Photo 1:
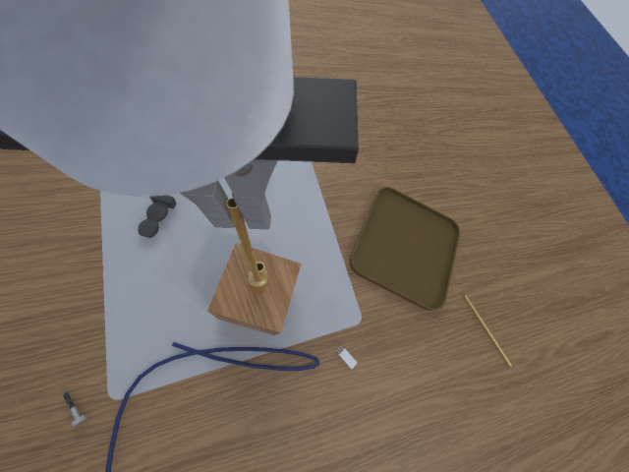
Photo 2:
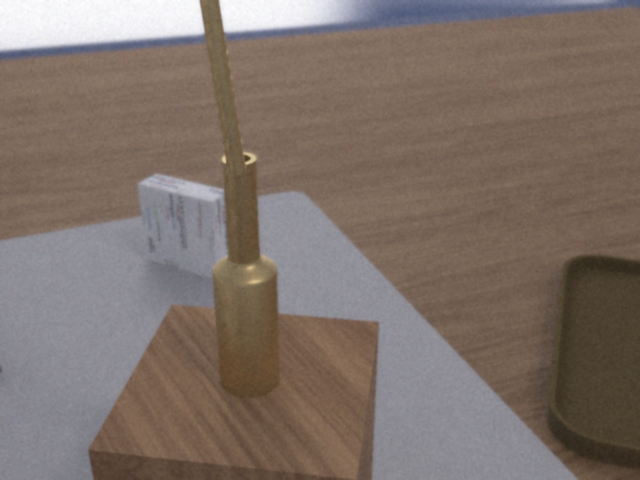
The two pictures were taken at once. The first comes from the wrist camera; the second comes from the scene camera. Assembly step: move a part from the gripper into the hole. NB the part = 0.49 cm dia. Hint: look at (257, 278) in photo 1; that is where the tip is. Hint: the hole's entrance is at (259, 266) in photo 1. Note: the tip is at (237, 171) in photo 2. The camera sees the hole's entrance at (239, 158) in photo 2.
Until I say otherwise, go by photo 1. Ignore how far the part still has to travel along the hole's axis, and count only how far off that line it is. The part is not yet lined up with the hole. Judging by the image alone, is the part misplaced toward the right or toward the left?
Toward the left

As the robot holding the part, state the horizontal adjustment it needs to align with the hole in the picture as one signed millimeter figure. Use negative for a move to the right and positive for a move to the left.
-1 mm

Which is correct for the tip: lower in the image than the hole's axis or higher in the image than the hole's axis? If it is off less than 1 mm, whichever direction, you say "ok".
lower

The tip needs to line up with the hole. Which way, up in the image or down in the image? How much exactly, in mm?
10 mm up

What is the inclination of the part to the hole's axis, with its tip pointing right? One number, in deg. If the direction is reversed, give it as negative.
6

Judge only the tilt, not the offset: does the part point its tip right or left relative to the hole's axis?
right

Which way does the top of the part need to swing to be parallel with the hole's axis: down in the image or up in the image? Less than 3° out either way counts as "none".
none

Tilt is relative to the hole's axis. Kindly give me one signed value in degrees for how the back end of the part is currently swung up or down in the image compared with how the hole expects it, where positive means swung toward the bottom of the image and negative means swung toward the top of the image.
-2°
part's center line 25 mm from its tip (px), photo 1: (254, 269)
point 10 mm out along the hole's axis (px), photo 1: (259, 263)
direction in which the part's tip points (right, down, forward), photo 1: [-0.11, 0.40, 0.91]
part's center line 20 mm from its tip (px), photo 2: (225, 98)
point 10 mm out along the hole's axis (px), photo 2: (237, 124)
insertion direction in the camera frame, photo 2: [0.00, 0.88, 0.47]
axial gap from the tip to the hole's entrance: 0 mm
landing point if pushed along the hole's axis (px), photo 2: (237, 173)
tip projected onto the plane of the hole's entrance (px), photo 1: (257, 278)

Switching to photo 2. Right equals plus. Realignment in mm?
1 mm

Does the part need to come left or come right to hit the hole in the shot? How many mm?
Right, 1 mm
